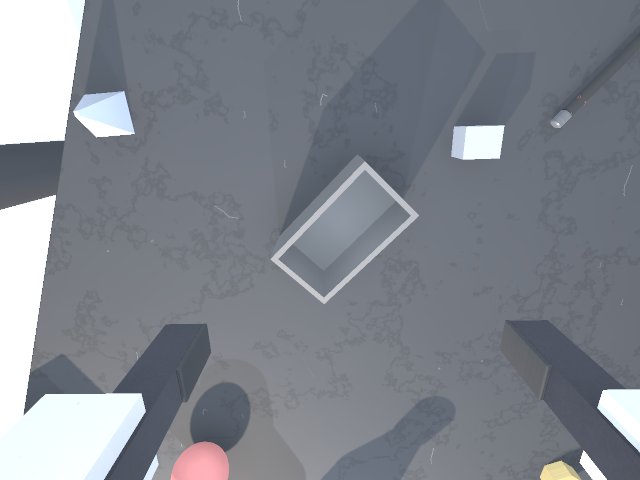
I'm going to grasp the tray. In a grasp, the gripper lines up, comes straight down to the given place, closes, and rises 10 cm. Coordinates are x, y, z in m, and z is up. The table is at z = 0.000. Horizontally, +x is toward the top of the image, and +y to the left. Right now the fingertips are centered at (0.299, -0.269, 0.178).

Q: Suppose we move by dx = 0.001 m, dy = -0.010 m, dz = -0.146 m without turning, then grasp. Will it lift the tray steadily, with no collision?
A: Yes.
